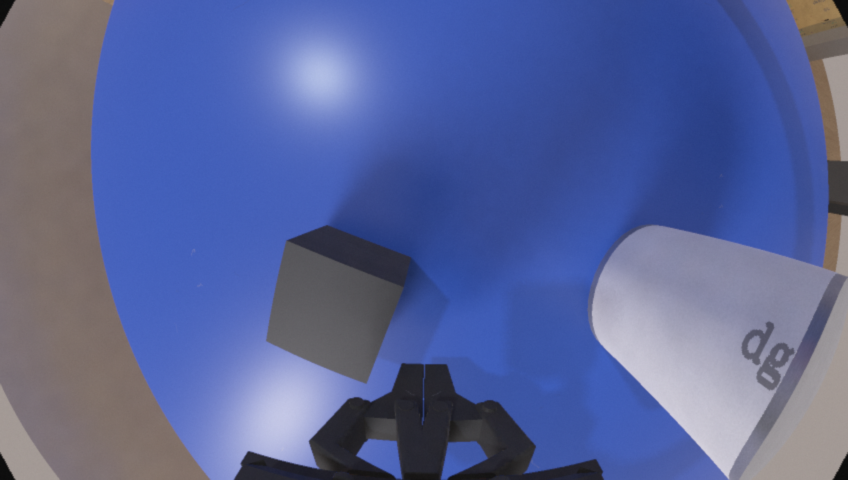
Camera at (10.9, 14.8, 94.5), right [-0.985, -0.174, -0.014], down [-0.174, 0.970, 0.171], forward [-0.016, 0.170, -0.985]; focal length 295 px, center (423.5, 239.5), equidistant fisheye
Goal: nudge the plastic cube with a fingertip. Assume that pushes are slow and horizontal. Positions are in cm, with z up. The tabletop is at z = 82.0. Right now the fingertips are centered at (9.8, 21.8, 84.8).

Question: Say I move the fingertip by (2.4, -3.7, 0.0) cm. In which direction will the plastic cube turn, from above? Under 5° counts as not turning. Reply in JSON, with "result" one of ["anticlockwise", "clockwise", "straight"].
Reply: {"result": "anticlockwise"}

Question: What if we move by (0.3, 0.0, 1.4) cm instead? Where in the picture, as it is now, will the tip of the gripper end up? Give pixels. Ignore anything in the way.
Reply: (415, 396)

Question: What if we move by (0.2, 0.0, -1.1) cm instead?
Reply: (419, 359)
